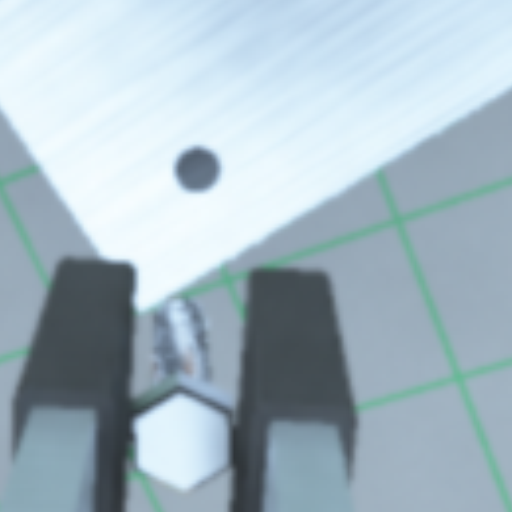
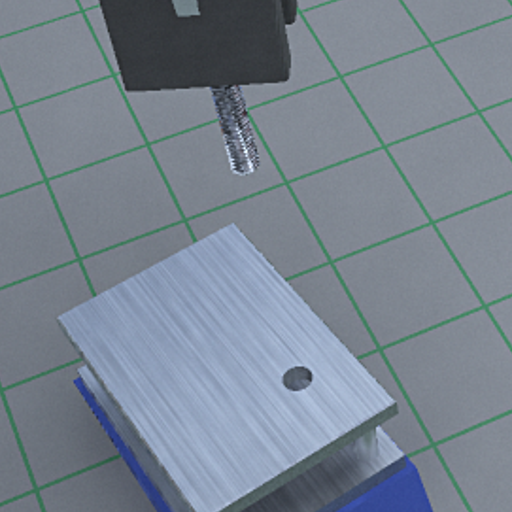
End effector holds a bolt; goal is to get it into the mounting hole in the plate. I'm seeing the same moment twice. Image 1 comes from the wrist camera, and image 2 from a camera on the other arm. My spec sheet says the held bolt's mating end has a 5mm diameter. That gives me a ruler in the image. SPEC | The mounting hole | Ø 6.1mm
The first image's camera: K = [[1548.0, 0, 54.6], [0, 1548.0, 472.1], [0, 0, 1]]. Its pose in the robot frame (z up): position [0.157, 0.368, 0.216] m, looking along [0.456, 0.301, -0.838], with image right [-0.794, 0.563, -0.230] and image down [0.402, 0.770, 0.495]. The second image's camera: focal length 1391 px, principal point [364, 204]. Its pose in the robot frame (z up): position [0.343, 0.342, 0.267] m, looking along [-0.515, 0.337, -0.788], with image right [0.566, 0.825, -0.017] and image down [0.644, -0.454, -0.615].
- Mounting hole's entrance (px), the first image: [197, 170]
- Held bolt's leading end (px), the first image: [179, 320]
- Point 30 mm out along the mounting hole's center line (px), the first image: [192, 238]
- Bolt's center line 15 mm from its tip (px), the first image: [181, 377]
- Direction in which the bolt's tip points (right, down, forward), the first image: [0.07, -0.40, 0.91]
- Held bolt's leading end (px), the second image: [245, 166]
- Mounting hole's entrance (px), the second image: [297, 378]
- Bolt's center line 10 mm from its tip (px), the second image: [234, 120]
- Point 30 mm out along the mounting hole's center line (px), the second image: [274, 275]
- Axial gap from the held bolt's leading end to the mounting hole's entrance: 58 mm
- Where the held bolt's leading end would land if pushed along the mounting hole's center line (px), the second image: [294, 381]
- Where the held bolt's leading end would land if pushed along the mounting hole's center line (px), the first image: [192, 166]
